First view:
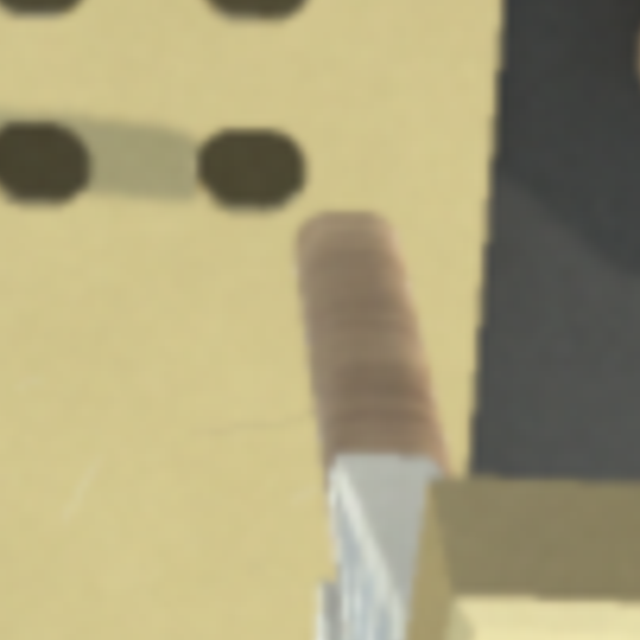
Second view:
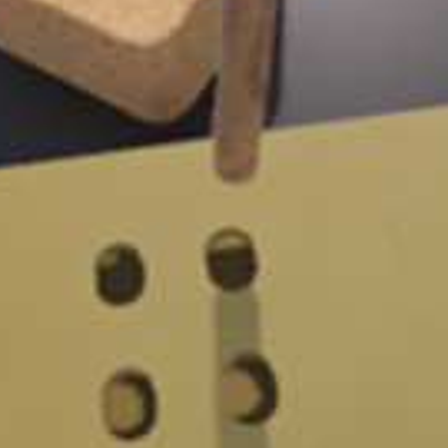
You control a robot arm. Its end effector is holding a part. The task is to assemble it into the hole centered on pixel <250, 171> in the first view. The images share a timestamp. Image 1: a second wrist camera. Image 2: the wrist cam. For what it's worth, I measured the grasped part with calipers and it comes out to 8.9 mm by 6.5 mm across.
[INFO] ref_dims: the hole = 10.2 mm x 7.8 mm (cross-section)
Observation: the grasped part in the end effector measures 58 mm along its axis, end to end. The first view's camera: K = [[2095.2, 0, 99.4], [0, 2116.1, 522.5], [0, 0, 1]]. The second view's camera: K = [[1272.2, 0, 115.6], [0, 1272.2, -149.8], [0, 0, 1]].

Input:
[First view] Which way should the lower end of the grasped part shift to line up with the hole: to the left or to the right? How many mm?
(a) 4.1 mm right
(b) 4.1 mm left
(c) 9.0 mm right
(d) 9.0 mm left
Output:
d
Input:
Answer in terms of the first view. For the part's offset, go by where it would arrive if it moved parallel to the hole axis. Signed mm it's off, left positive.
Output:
-9.0 mm
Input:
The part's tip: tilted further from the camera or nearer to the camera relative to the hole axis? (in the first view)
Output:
Nearer
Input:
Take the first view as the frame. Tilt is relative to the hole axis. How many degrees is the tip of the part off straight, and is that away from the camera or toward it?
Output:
8°, toward the camera
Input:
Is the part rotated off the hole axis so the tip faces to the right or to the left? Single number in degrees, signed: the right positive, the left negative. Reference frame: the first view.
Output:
-7
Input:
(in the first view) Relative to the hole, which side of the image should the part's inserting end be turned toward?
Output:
Right
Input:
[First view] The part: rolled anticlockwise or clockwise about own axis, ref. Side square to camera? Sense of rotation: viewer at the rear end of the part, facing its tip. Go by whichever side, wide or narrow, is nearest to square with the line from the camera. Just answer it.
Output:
Clockwise
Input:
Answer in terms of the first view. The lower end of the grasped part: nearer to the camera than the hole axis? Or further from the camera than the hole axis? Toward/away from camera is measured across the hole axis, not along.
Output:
Further
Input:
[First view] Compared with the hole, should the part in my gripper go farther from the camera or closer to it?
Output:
It should go closer to the camera.
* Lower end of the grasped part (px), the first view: (346, 247)
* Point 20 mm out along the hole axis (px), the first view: (235, 238)
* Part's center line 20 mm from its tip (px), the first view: (368, 367)
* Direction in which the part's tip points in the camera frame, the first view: [0.02, -0.55, 0.83]
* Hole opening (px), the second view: (231, 259)
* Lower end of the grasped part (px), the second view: (234, 159)
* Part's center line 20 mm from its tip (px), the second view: (243, 66)
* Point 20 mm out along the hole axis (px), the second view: (219, 189)
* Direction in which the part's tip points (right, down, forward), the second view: [0.00, 0.78, 0.62]
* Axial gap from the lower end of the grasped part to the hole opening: 12.5 mm
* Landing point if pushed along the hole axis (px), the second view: (240, 203)
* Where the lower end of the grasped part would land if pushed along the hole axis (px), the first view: (349, 204)
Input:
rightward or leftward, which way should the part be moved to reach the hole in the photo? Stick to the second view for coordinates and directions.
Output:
leftward
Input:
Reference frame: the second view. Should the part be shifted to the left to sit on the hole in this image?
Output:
Yes
